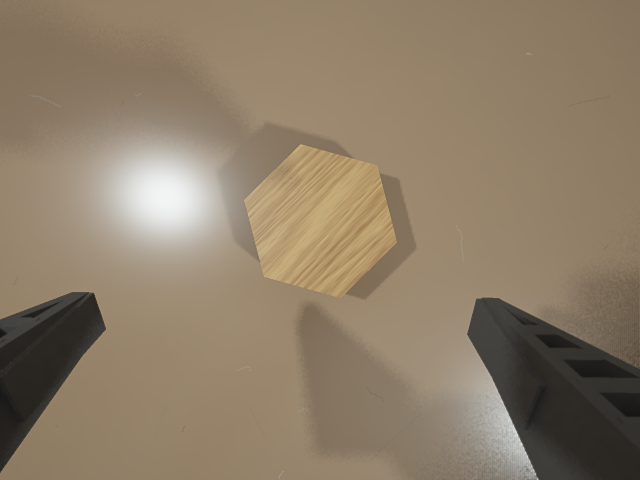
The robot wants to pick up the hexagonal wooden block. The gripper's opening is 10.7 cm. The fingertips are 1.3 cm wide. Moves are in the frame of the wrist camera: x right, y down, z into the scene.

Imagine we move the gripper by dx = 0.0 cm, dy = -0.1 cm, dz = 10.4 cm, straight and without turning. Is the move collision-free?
No.

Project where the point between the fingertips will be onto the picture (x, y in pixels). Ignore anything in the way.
[304, 274]
